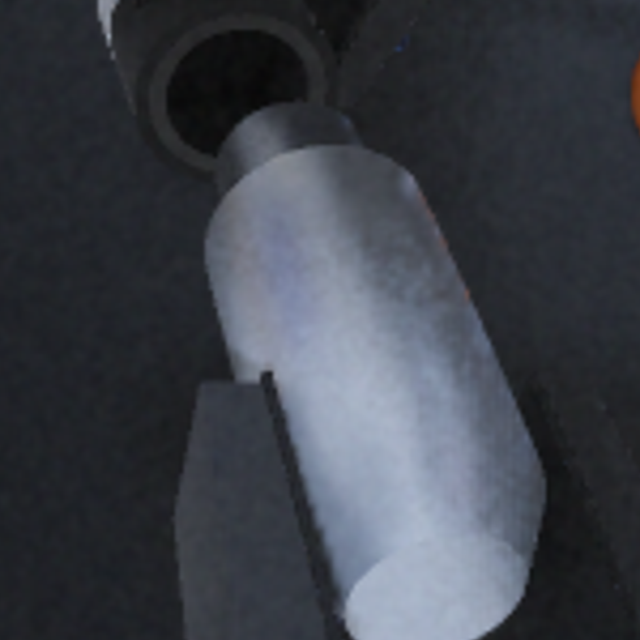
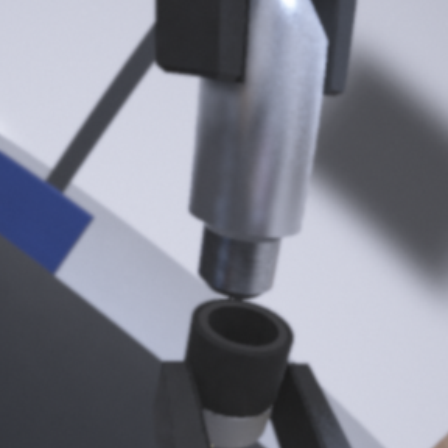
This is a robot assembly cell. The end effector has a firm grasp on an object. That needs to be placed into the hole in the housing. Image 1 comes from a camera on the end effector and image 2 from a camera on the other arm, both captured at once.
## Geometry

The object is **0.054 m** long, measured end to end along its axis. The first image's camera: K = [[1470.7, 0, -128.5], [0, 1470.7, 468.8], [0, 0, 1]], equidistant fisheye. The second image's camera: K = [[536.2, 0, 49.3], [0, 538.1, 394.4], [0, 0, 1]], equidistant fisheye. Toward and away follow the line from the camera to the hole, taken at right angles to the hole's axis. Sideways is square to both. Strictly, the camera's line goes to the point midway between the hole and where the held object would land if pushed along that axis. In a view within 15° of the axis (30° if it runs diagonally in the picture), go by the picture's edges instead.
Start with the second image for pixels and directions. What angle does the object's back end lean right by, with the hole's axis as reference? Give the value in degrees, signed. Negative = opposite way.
-1

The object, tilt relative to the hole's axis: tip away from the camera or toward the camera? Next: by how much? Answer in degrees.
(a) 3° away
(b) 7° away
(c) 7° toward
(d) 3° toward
d
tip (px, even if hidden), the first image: [285, 153]
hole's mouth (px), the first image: [238, 95]
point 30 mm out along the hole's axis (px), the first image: [317, 269]
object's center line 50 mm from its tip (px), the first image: [422, 551]
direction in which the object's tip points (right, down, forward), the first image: [0.00, -0.72, 0.69]
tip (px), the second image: [233, 287]
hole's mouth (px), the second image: [243, 325]
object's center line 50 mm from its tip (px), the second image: [265, 14]
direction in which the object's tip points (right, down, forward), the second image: [0.00, 0.81, 0.59]
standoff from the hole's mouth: 8.1 mm
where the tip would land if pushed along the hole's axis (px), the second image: [226, 323]
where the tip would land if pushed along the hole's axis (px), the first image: [265, 111]
